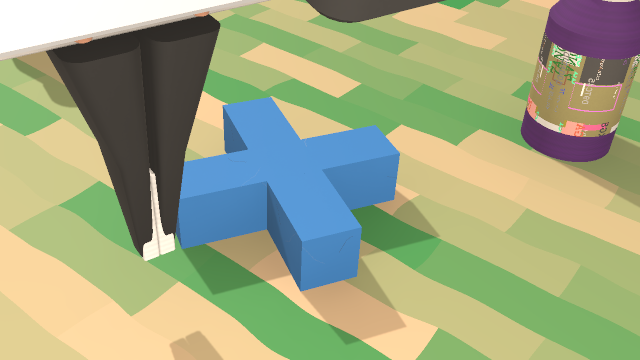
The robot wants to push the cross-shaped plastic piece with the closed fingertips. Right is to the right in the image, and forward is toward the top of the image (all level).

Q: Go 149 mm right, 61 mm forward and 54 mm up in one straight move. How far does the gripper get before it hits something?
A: All the way
